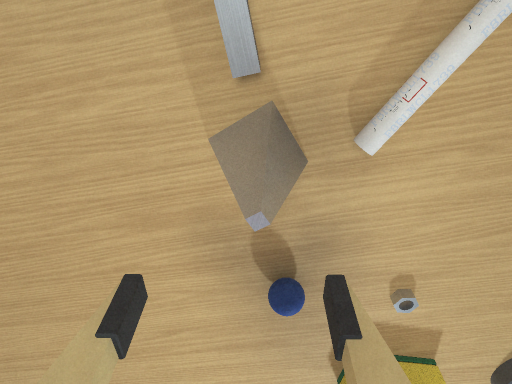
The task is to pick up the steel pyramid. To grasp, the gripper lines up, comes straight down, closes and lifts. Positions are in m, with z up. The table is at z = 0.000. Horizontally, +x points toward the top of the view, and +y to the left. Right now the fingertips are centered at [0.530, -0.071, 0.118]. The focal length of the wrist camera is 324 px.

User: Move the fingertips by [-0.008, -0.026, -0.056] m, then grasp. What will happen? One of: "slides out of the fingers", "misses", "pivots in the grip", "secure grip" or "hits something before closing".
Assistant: slides out of the fingers
